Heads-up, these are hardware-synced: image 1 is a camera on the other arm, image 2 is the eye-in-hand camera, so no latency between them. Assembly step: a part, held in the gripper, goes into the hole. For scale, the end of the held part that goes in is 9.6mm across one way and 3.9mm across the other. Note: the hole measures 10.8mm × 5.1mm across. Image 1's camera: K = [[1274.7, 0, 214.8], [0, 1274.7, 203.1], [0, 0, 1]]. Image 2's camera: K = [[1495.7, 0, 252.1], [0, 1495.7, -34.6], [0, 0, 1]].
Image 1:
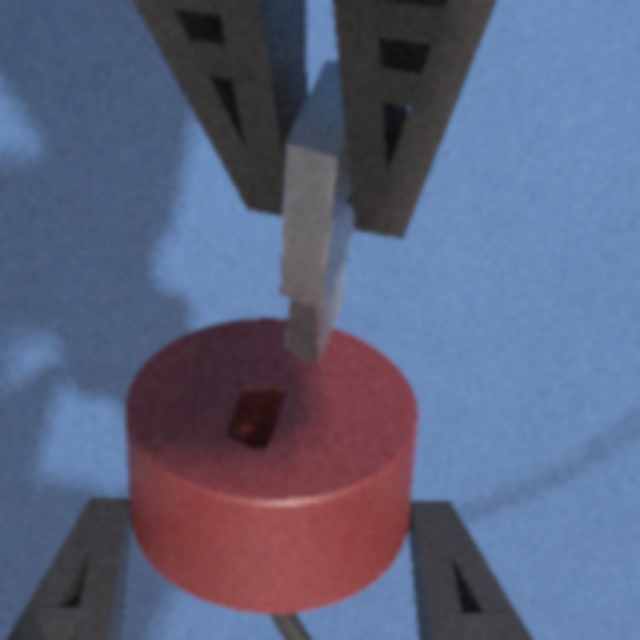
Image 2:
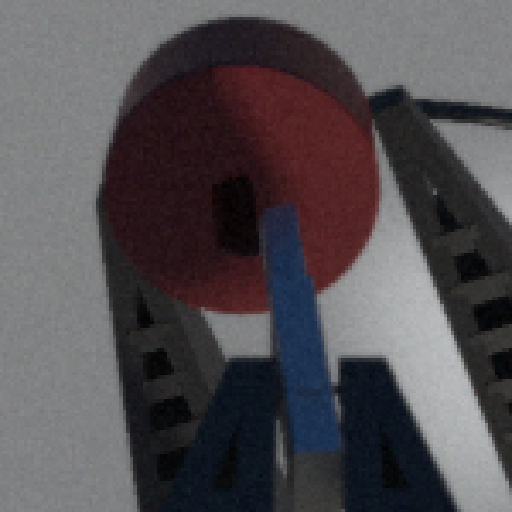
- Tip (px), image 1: [313, 329]
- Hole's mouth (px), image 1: [255, 415]
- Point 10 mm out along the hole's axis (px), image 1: [255, 342]
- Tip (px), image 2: [278, 232]
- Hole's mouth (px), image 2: [234, 216]
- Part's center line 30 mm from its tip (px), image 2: [313, 457]
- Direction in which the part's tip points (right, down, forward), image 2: [-0.10, -0.57, 0.82]
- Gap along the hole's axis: 10.8 mm
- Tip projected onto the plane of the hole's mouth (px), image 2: [279, 190]
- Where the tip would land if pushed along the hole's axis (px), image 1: [310, 407]

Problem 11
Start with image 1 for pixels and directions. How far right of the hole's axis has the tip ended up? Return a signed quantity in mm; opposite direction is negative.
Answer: 6.2

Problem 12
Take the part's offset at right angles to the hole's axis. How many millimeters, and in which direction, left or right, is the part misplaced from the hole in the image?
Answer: 6.2 mm, right

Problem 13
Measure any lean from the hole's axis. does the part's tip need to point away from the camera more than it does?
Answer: no

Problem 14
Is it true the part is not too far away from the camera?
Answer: No

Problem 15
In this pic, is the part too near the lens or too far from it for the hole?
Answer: Too far

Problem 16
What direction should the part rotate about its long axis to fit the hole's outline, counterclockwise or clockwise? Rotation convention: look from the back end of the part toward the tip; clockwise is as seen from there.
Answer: Counterclockwise

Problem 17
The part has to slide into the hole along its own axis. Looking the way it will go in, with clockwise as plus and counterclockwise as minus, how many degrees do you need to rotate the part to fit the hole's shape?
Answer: -6°
